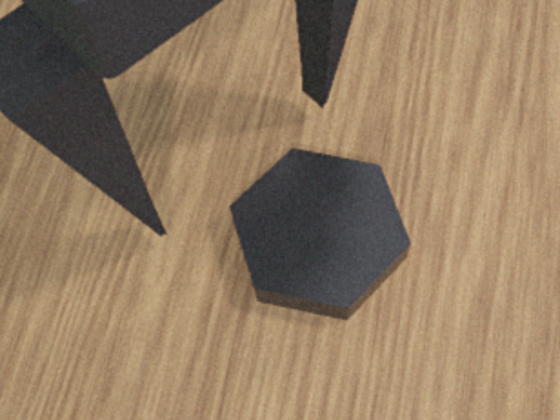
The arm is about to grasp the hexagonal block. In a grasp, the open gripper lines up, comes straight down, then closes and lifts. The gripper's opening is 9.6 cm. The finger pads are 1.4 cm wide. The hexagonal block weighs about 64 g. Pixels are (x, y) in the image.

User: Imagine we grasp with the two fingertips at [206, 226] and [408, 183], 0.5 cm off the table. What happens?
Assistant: It's held firmly, and lifts cleanly.
